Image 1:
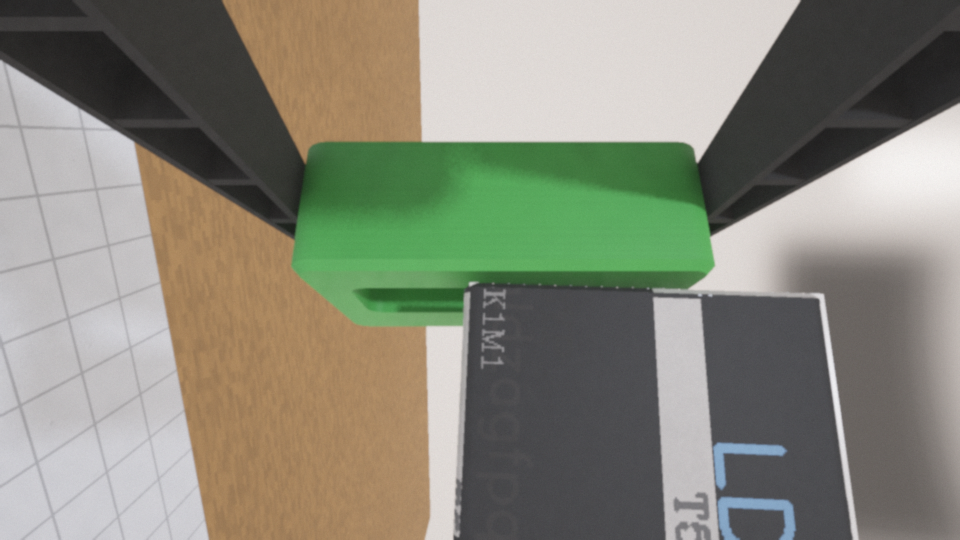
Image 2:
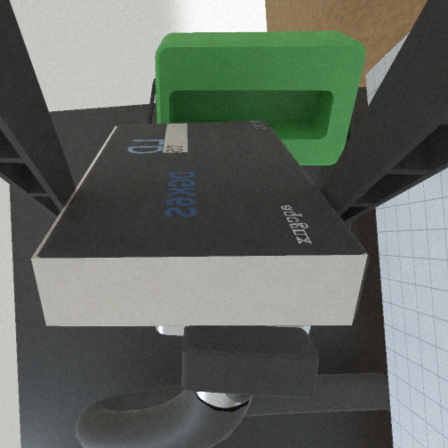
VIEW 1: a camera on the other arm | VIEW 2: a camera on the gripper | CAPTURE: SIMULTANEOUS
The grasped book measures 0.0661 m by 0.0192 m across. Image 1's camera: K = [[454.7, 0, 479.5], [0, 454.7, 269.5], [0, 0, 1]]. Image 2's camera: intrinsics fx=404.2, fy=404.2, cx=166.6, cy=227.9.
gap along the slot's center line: 2.3 mm
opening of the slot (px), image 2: (248, 115)
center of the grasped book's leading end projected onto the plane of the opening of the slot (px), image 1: (626, 285)
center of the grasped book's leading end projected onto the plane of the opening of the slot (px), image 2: (191, 142)

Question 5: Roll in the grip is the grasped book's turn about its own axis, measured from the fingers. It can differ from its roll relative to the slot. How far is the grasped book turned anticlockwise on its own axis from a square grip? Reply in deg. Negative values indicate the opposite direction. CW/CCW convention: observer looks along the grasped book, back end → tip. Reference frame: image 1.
3
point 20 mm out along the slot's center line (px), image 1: (508, 390)
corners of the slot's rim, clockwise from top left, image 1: (347, 288), (671, 288), (638, 312), (370, 312)
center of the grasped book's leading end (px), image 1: (627, 296)
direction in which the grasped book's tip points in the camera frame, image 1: [0.04, -0.97, 0.24]

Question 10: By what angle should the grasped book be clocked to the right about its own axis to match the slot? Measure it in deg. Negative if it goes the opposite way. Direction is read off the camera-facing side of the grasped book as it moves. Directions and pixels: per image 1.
1

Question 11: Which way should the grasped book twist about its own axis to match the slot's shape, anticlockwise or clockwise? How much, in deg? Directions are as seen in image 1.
clockwise, 1 degree
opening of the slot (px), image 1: (506, 301)
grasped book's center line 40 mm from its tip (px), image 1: (636, 510)

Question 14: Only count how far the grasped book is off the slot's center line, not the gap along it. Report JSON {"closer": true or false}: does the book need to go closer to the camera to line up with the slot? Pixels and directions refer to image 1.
{"closer": false}

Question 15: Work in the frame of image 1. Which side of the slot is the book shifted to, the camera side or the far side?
The camera side, 7.4 mm.
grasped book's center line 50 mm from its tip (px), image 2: (193, 186)
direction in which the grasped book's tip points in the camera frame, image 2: [0.04, -0.46, 0.88]

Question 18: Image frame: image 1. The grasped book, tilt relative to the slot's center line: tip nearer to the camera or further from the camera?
nearer

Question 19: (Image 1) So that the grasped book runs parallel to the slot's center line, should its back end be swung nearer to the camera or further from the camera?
nearer
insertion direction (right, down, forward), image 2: [0.08, -0.55, 0.83]

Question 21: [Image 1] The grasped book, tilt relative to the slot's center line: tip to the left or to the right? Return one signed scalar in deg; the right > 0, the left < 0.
3

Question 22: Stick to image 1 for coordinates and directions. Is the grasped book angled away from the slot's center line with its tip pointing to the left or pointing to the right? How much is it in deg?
right, 3 degrees
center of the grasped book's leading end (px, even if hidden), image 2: (191, 144)
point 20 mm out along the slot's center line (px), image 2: (253, 132)

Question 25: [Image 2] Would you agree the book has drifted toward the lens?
No

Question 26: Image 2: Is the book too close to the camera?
No.

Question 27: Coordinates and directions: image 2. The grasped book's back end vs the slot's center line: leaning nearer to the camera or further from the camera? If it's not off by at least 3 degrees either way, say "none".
nearer

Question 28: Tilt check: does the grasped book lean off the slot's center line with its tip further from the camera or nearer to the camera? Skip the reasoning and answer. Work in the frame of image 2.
further
